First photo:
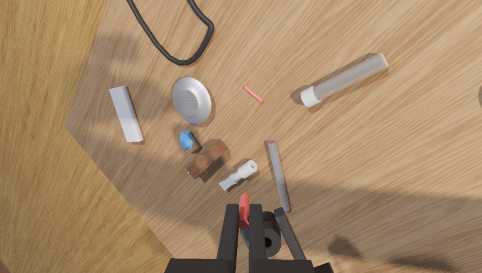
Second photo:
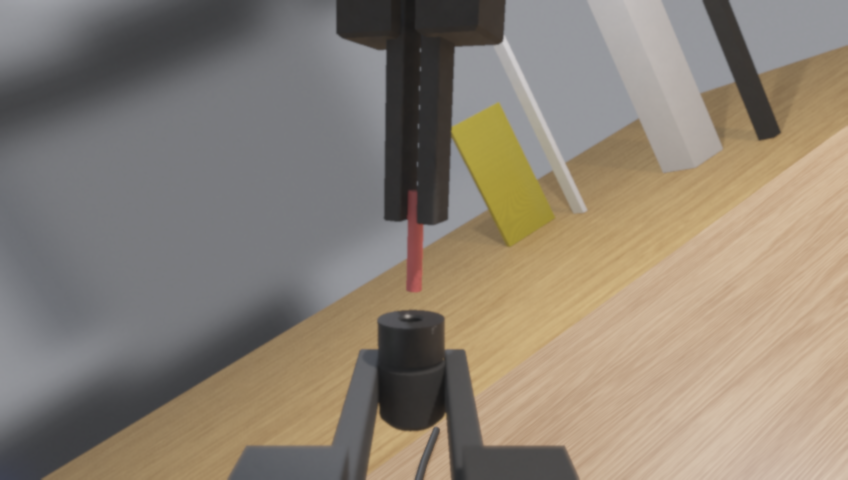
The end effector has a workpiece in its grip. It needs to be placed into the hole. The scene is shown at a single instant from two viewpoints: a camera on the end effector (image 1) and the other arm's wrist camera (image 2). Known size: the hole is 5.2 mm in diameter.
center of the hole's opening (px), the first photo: (266, 243)
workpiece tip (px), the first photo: (245, 197)
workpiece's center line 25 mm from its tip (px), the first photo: (243, 221)
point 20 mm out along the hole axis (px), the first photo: (265, 265)
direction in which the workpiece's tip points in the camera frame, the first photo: [0.03, -0.19, 0.98]
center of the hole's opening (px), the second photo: (411, 318)
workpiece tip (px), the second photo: (413, 290)
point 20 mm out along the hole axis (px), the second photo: (409, 230)
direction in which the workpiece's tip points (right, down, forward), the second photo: [-0.03, 0.98, 0.20]
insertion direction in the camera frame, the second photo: [0.01, 0.99, 0.12]
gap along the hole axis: 1 mm
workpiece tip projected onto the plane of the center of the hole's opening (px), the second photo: (413, 292)
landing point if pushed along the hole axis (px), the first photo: (245, 197)
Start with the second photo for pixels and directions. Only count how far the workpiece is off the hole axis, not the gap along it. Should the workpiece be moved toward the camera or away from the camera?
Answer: toward the camera
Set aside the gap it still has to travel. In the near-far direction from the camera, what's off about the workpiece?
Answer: It's too far from the camera.
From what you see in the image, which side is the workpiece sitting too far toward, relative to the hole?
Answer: The right
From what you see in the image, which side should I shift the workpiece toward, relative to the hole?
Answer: The left
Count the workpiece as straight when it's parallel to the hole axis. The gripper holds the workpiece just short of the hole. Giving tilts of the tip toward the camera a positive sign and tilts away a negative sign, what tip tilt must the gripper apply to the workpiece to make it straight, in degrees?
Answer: +5°
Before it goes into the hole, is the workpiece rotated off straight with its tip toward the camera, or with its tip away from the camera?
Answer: It's rotated with its tip away from the camera.
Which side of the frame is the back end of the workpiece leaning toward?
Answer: Right
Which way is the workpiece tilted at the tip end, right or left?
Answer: Left
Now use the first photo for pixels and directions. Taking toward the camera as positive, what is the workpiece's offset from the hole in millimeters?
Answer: 22 mm
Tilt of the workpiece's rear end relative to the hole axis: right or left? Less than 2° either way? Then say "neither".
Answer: right
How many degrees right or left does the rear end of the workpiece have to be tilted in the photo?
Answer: 4° left.
